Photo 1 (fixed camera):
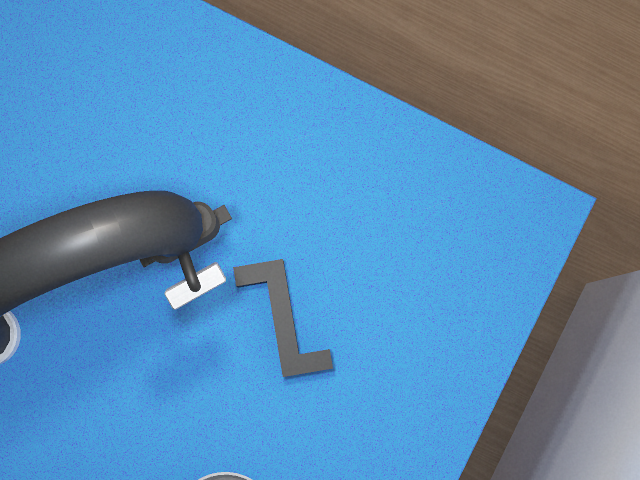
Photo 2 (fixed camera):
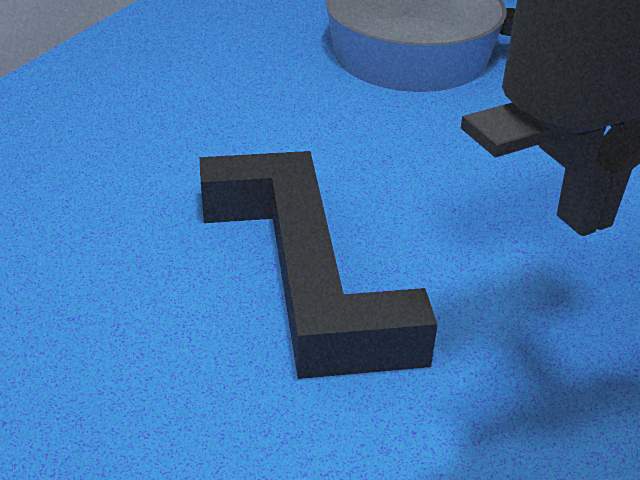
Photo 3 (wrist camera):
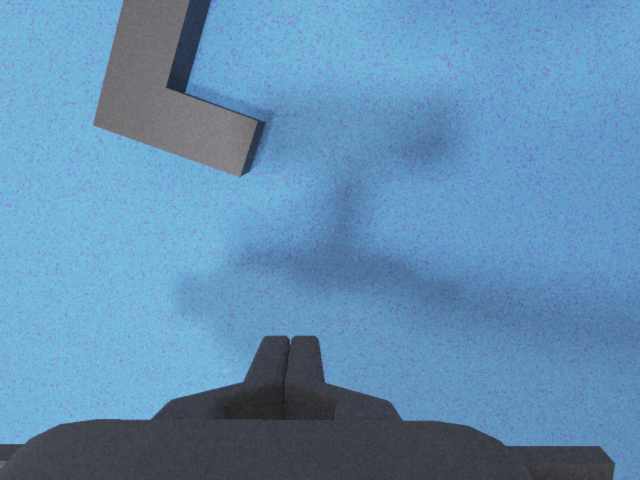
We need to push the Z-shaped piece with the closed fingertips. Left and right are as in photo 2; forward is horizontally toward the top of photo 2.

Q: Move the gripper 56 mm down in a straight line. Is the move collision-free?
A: Yes
